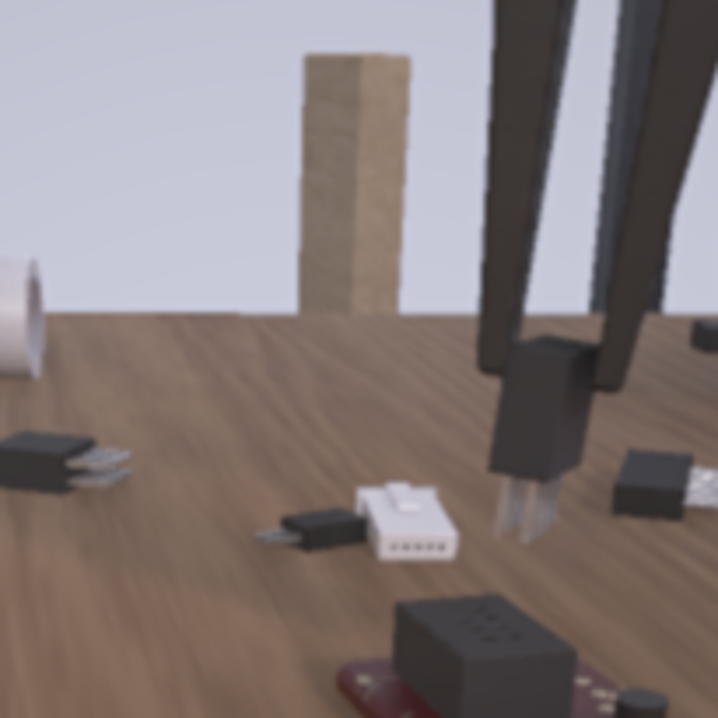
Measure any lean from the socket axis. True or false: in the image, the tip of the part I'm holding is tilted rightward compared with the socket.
False

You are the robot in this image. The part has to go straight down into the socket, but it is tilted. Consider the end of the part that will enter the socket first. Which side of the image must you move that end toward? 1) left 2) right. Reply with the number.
2

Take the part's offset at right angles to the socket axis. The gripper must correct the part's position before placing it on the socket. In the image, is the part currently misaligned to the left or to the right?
To the right

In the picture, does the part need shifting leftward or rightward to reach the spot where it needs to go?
It needs shifting leftward.

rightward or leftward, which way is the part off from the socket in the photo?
rightward

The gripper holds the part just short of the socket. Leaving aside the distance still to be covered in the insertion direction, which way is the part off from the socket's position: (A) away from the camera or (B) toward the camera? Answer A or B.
A

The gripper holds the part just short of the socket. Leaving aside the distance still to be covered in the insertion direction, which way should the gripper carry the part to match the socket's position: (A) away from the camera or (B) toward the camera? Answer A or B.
B
